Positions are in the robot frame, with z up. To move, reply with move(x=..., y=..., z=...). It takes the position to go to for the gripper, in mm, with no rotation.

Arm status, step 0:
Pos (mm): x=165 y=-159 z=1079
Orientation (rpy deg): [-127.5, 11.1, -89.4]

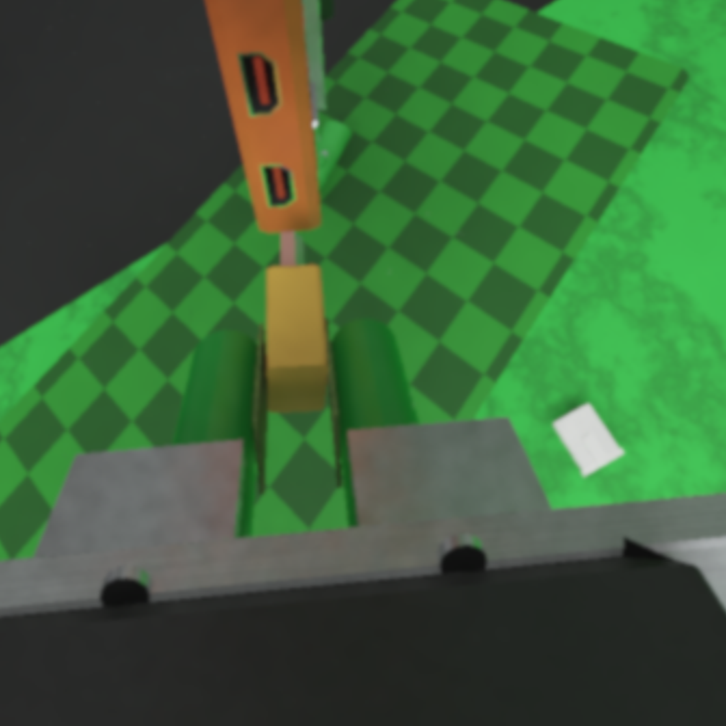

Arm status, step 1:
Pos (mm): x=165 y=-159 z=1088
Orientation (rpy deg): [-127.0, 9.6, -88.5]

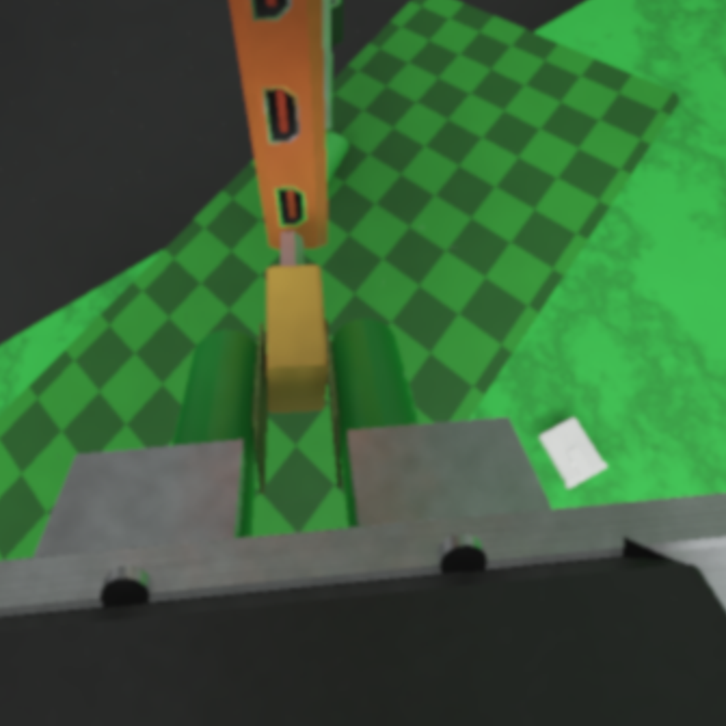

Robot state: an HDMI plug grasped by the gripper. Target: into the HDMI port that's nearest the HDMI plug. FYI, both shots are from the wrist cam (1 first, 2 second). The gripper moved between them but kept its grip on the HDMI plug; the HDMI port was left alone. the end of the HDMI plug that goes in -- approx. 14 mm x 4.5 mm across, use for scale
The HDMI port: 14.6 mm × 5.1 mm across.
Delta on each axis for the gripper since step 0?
x=0 y=0 z=9
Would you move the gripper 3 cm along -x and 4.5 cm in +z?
move(x=135, y=-159, z=1133)
